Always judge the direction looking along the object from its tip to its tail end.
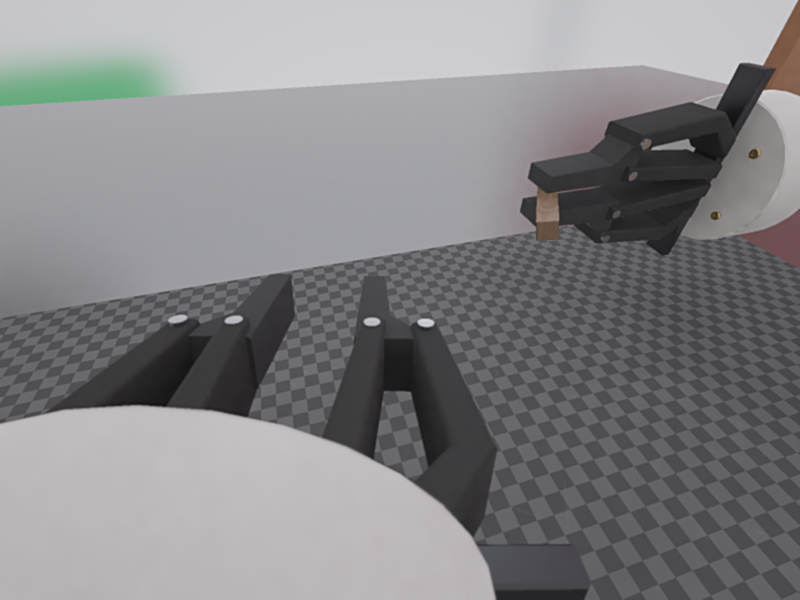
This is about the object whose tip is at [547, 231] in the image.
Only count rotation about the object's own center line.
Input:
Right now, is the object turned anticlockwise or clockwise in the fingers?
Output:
anticlockwise
